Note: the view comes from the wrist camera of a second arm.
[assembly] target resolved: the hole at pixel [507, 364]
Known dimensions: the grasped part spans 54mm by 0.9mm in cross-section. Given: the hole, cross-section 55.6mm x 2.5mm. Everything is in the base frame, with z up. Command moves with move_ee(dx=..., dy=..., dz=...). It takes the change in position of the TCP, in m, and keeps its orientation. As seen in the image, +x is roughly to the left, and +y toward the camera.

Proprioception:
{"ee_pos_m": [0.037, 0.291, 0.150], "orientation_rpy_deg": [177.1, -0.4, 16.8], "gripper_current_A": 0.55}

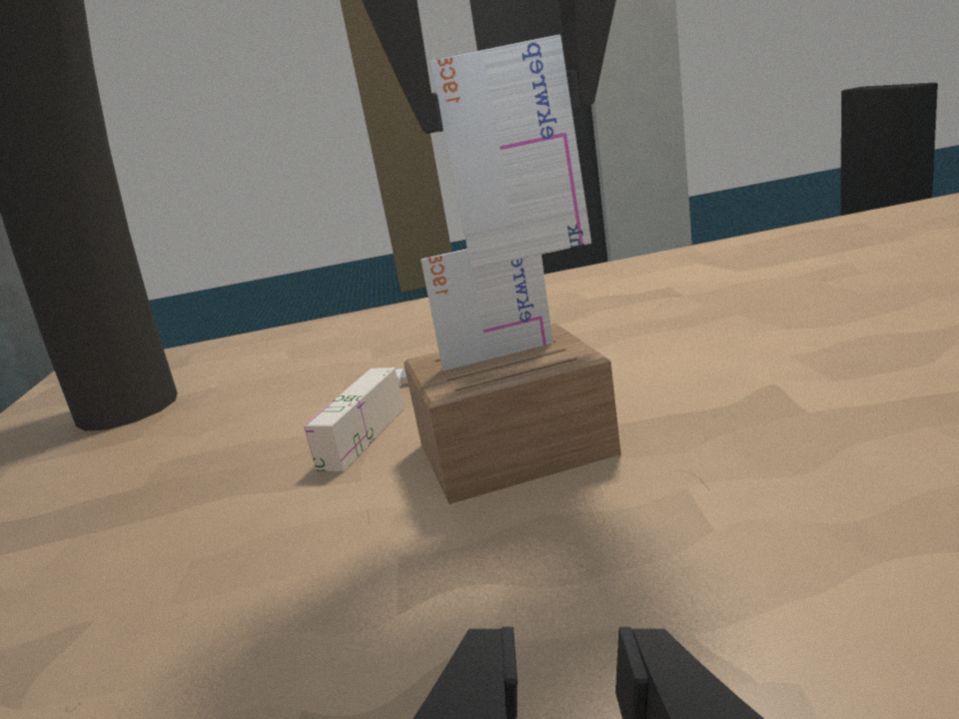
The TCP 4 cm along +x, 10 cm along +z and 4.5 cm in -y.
move_ee(dx=0.040, dy=-0.045, dz=0.100)
